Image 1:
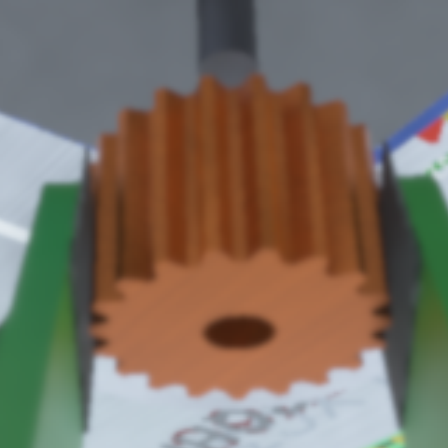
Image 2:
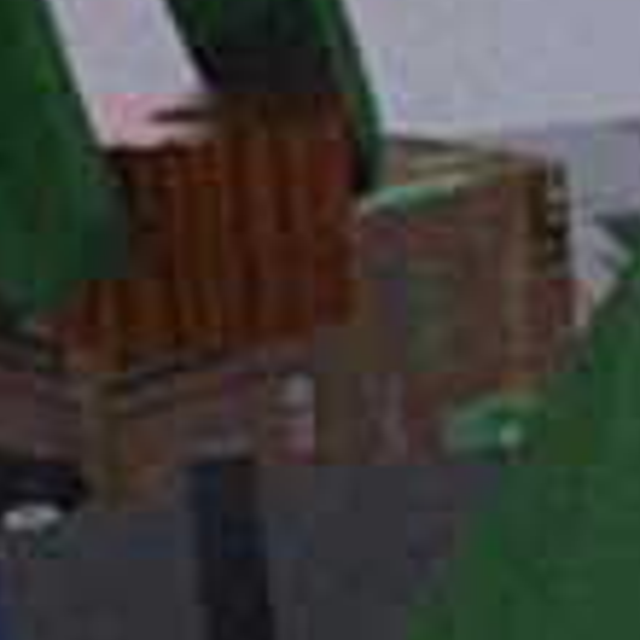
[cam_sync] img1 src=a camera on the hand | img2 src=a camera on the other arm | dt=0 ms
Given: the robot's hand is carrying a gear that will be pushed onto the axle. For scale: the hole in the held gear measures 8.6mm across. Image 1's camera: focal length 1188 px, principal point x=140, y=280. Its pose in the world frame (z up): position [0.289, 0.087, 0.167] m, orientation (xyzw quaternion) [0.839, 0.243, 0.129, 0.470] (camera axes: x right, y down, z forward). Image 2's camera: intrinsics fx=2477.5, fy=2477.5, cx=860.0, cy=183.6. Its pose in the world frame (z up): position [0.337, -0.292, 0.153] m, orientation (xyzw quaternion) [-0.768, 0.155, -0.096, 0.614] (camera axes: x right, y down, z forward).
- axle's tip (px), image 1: x=228, y=72
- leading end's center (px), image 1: x=231, y=167
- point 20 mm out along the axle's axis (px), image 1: x=232, y=195
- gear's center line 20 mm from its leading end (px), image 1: x=238, y=305
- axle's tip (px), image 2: x=219, y=446
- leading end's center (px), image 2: x=205, y=316
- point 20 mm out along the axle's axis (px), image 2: x=202, y=280
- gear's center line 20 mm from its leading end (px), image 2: x=188, y=146
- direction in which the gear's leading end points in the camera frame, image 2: [0.04, 0.97, 0.22]
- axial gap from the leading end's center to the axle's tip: 16 mm
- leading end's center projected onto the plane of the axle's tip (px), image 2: x=219, y=446
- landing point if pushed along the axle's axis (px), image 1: x=228, y=72

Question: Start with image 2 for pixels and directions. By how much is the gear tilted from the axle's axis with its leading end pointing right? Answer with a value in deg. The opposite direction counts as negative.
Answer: -0.4

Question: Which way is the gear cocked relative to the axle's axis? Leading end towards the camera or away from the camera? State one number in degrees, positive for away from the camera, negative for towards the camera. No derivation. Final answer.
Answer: -0.3

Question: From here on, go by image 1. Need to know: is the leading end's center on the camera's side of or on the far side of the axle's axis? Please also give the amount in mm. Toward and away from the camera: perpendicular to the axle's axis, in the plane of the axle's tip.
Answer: 0 mm
